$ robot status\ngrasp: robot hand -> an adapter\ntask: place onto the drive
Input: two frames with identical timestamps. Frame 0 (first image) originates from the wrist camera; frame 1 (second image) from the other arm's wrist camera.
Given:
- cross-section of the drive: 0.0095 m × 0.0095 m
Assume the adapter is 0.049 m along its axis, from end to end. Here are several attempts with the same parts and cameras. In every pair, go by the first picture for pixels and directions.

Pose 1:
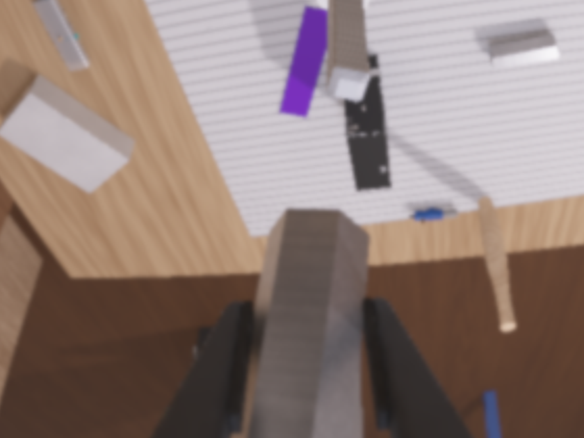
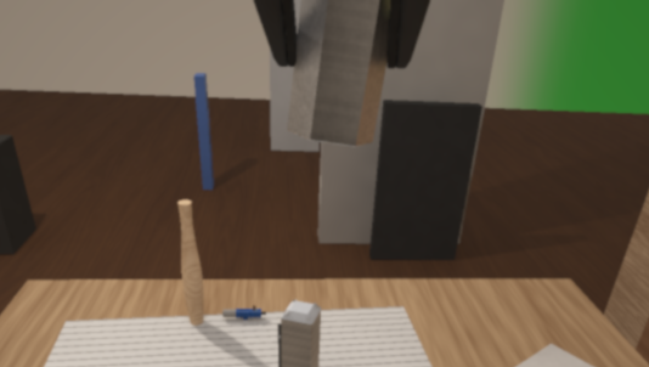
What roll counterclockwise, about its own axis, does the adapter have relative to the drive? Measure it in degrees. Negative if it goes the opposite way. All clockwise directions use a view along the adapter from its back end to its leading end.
19
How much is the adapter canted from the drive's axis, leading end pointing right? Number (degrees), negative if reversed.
6
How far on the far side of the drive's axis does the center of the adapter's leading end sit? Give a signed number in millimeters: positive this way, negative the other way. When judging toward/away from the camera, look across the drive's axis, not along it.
-7.2
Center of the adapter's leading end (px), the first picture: (319, 232)

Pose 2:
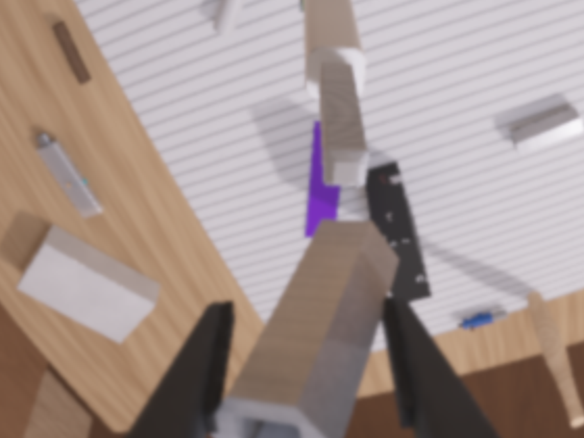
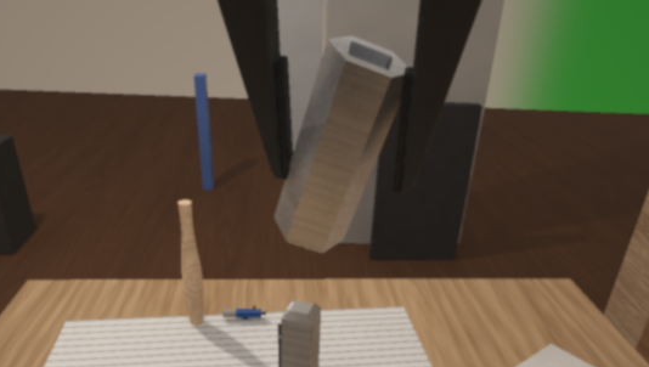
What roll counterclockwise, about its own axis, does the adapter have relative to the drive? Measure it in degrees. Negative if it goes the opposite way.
12
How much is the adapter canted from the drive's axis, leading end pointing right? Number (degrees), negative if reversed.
16
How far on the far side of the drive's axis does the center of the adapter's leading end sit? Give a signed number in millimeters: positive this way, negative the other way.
4.3
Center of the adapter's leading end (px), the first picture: (350, 256)

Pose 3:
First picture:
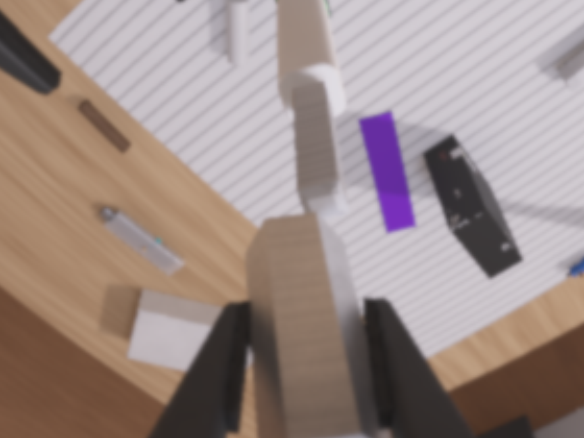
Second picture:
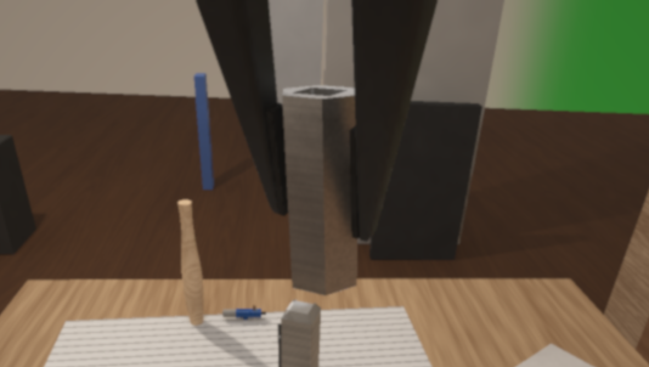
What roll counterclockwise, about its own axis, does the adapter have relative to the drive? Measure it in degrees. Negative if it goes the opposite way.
-11
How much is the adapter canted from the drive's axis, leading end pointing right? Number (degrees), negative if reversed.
-4
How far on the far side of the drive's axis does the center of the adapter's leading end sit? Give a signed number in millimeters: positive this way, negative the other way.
0.4
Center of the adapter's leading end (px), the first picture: (294, 246)

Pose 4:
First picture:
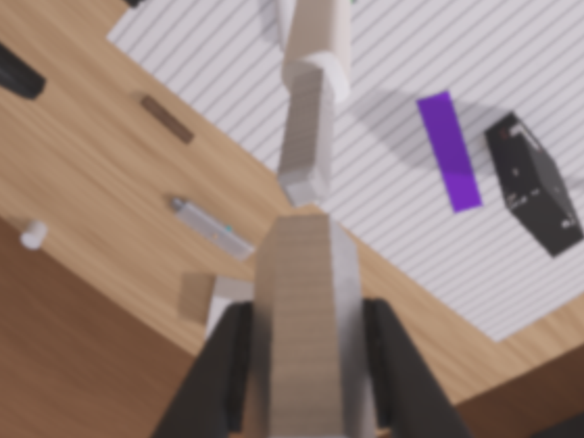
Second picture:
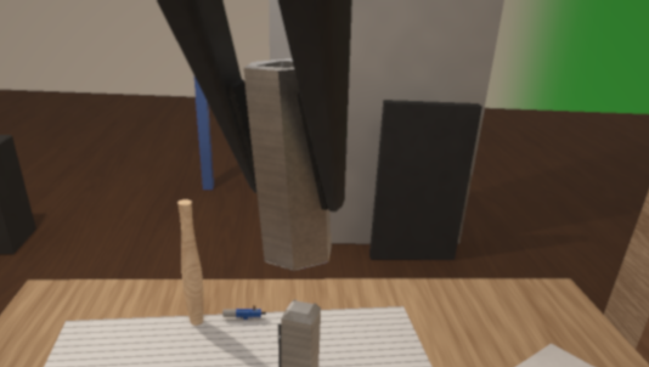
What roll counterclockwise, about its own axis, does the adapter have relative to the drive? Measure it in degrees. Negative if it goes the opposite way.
-19
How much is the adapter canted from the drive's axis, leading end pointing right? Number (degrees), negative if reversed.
-4
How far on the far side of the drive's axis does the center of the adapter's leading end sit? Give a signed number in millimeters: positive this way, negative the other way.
0.5
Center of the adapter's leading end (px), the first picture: (306, 247)

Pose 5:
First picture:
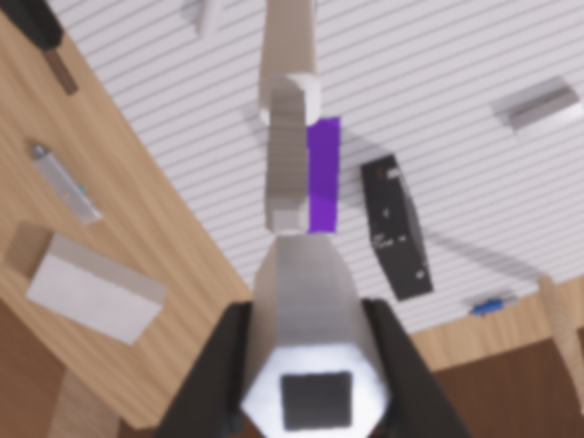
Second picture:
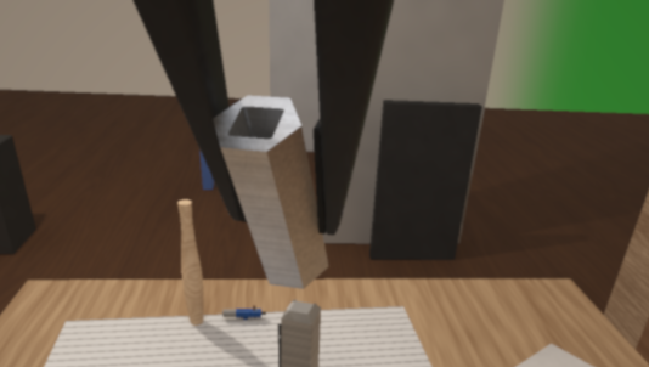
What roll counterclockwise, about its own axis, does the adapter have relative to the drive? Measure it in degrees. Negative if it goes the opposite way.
1
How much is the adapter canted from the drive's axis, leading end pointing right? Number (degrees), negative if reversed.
-2
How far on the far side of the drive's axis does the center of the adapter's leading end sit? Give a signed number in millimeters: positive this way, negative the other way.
3.8
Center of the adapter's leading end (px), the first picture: (302, 273)
